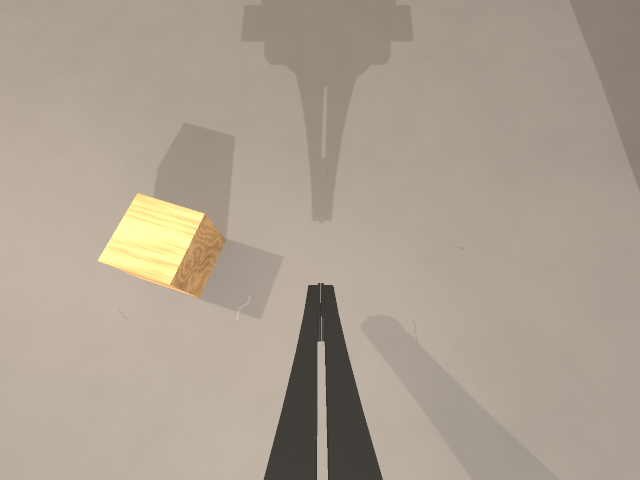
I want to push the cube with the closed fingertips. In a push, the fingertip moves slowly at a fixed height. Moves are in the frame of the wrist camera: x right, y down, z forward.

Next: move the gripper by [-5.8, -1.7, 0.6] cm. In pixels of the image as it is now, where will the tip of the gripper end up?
[169, 244]

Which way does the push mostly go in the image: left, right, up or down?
left

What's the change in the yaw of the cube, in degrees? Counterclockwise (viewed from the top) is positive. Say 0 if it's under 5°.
0

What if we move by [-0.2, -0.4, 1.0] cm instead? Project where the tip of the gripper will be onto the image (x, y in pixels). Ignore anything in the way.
[316, 277]

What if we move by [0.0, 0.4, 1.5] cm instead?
[321, 296]

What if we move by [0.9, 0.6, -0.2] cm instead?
[347, 312]

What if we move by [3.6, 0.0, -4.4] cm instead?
[482, 326]
